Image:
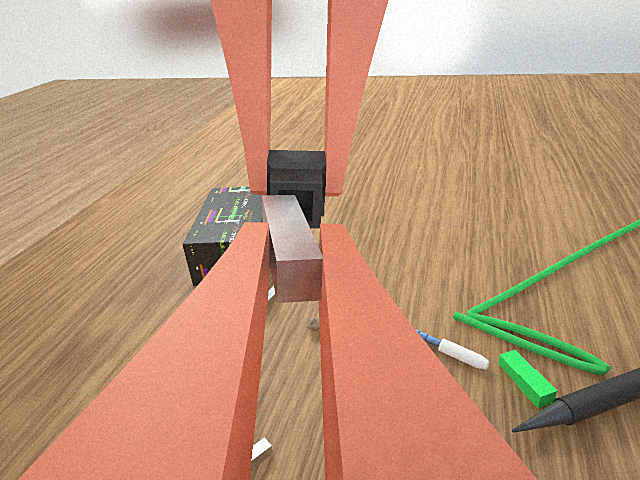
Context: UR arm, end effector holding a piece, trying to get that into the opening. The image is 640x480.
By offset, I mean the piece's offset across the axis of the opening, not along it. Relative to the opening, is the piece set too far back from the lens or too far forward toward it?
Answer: Too far forward toward the lens, 0.6 mm.
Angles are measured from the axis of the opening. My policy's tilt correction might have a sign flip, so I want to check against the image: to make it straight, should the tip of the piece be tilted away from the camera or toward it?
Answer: The tip should be tilted toward the camera.
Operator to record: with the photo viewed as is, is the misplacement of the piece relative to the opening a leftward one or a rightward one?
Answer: Leftward
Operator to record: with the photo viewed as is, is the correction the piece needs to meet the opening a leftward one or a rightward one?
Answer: Rightward
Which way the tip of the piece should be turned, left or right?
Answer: It should be turned to the right.
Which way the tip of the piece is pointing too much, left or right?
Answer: It points too much to the left.
